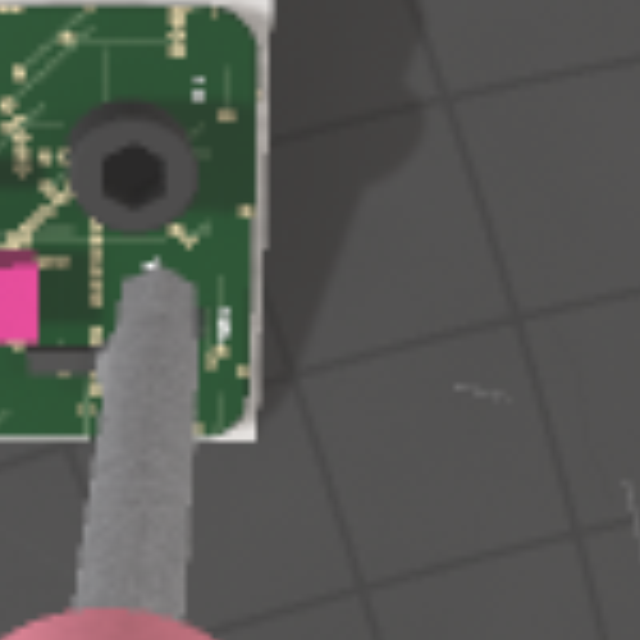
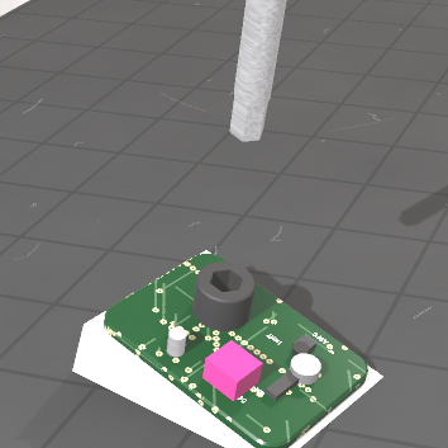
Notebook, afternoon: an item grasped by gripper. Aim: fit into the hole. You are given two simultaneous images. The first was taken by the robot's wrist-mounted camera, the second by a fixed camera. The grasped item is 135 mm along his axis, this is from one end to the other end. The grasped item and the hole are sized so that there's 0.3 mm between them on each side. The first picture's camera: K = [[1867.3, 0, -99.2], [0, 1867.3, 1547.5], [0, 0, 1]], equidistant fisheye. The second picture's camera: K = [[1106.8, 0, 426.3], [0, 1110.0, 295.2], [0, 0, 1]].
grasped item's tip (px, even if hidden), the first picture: x=159, y=299
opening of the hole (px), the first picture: x=134, y=177
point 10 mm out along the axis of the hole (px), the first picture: x=141, y=203
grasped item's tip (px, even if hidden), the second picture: x=246, y=131
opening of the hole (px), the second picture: x=226, y=280
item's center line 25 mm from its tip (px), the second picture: x=261, y=32
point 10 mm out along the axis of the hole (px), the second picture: x=231, y=247
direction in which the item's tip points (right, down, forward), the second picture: [-0.23, 0.62, 0.75]
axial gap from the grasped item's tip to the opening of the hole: 41 mm
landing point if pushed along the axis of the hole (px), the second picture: x=223, y=281
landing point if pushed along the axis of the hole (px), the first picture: x=128, y=173

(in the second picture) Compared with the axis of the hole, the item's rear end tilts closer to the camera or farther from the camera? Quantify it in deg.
closer, 8°

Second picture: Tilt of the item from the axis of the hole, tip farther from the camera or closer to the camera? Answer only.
farther
